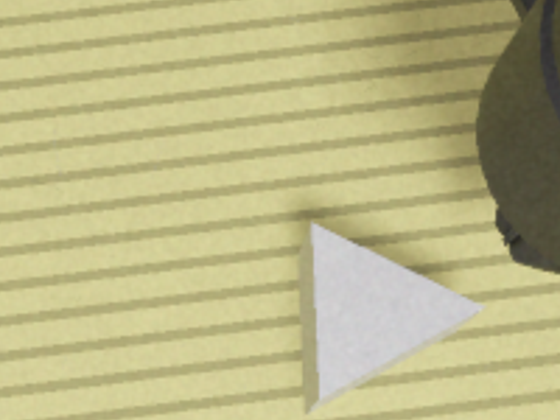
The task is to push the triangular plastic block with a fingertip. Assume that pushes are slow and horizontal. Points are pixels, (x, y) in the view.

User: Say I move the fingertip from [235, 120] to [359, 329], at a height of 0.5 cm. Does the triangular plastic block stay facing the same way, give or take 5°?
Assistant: No.
